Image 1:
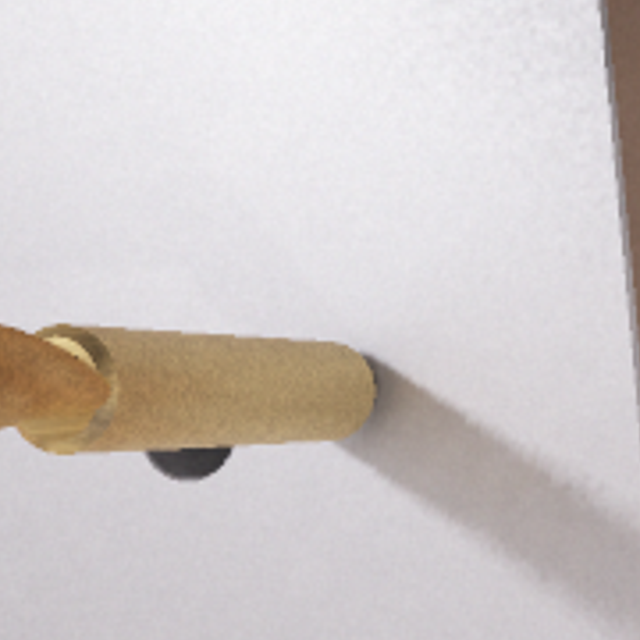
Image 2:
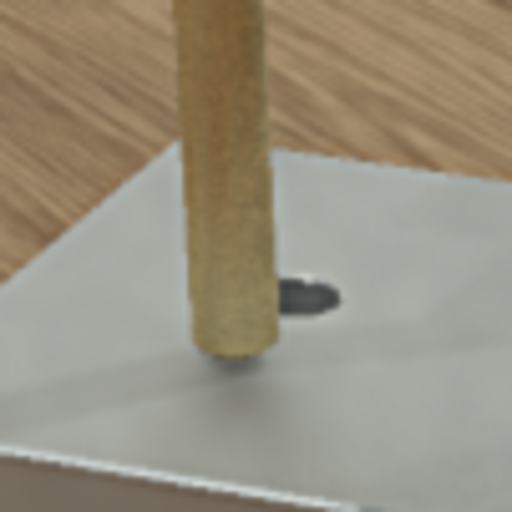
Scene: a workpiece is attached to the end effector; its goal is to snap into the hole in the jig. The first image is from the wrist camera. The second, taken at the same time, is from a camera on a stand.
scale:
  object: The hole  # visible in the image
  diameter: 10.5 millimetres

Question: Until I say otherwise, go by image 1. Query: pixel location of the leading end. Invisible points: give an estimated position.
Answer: [333, 391]
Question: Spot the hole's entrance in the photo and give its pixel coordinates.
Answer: [187, 420]
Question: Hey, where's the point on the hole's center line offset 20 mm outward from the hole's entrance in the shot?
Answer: [41, 422]
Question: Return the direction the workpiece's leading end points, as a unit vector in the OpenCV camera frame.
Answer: [0.30, 0.03, 0.95]
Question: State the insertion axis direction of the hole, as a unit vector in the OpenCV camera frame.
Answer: [0.39, 0.03, 0.92]
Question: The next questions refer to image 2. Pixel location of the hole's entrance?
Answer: [288, 296]
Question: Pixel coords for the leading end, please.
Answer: [235, 343]
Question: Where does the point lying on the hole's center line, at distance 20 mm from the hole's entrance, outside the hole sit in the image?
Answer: [289, 104]
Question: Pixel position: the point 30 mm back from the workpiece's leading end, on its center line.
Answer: [221, 55]
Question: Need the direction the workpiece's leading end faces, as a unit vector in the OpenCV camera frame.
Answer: [0.04, 0.93, 0.35]
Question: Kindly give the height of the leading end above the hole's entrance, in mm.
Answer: 1.3 mm
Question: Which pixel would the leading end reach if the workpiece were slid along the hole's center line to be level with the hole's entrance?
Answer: [235, 356]
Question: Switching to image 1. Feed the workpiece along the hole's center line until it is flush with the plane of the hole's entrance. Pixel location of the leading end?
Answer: [341, 391]
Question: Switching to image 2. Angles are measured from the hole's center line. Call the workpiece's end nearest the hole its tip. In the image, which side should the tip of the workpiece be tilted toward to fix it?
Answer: Left
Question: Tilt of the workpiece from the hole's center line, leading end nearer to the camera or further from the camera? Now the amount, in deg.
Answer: Further, 4.6°
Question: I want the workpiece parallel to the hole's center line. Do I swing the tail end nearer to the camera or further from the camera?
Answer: Further
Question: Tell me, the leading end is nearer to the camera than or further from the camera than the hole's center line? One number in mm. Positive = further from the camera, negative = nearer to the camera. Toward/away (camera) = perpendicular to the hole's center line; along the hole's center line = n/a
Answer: -15.2
